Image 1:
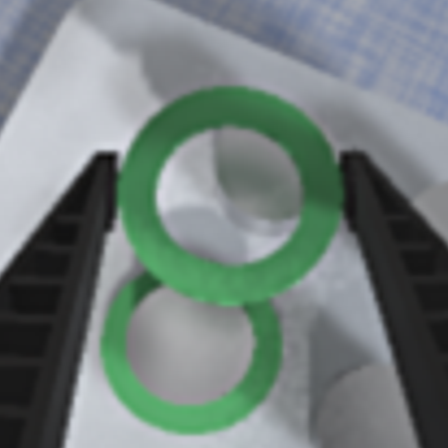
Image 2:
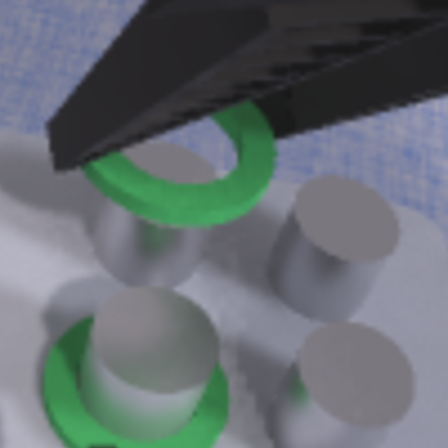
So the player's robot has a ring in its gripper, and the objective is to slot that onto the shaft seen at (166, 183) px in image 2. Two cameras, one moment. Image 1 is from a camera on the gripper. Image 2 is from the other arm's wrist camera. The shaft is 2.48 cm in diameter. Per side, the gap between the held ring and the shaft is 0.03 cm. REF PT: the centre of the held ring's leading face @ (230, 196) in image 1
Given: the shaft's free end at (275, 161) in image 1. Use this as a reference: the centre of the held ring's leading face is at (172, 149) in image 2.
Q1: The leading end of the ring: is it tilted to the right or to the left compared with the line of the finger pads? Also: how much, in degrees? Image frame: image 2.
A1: Unclear from this view: probably between 38.0 degrees left and 13.0 degrees right. I'd look again from closer, or from another side.
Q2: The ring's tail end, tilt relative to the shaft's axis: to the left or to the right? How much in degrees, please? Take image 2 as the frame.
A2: right, 0.2 degrees
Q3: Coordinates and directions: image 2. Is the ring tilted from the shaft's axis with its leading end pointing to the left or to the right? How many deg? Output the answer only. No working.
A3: left, 0.2 degrees
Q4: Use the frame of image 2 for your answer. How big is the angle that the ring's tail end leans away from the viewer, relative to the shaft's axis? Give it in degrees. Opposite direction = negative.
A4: 0.1
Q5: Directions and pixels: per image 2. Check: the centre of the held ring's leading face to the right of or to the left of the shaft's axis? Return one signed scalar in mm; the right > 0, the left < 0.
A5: -0.9
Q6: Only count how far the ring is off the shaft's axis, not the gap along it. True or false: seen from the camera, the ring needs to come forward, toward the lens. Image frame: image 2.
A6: False
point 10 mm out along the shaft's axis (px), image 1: (278, 149)
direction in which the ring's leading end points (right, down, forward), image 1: [0.00, 0.38, 0.92]
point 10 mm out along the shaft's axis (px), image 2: (176, 150)
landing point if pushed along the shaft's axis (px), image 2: (146, 233)
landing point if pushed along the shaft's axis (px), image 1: (228, 220)
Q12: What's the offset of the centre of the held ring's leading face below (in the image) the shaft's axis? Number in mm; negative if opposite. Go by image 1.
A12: 12.1
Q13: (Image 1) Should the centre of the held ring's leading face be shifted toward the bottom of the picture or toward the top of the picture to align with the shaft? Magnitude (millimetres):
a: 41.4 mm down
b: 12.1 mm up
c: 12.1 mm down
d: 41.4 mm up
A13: b
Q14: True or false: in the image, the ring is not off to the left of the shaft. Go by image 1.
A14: False
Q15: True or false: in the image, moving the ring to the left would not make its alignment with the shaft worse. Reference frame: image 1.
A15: False
